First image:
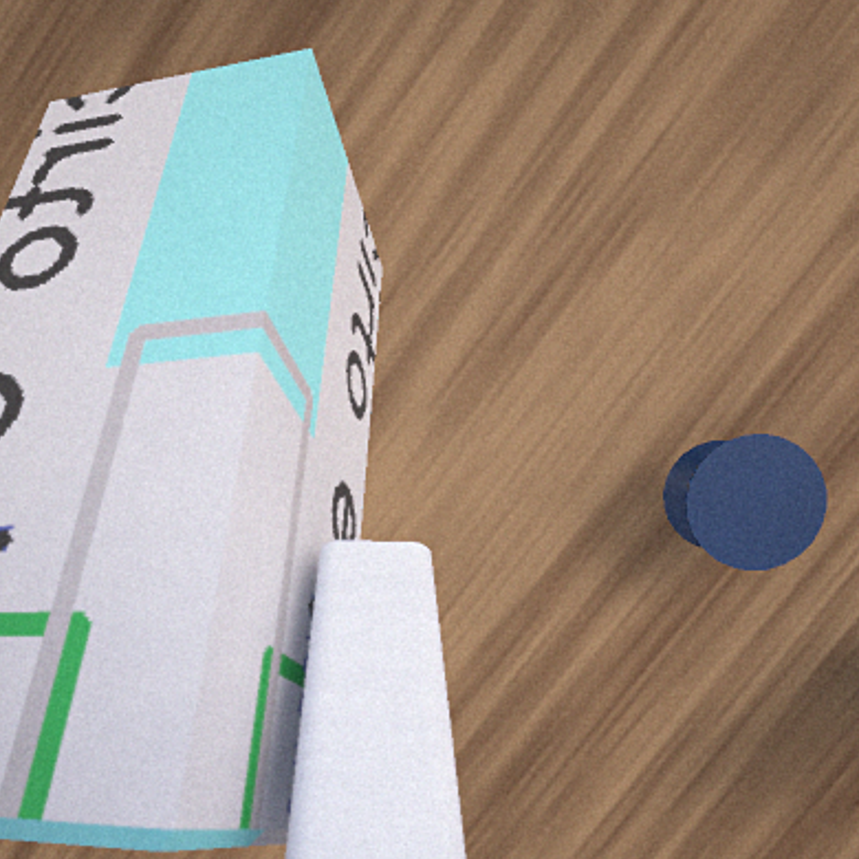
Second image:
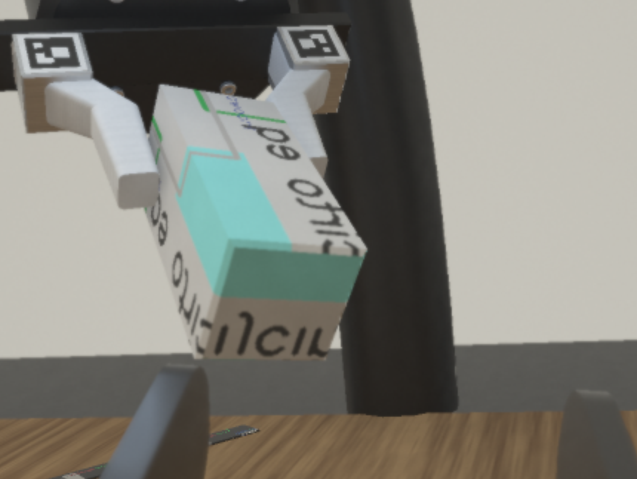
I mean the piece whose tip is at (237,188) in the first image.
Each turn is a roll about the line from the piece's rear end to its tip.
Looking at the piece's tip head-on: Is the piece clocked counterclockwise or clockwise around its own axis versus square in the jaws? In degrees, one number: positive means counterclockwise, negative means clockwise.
-12
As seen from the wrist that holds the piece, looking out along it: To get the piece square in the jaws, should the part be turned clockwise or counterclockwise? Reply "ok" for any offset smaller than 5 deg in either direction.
Clockwise
